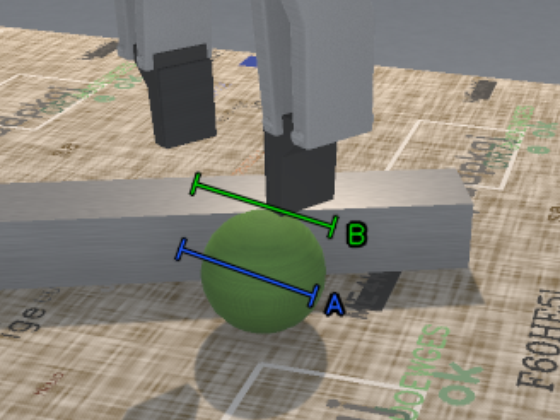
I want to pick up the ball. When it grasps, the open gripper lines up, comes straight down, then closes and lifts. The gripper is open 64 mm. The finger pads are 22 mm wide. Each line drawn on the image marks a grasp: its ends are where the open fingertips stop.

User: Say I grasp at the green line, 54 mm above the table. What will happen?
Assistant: The fingers miss it, and close on air.
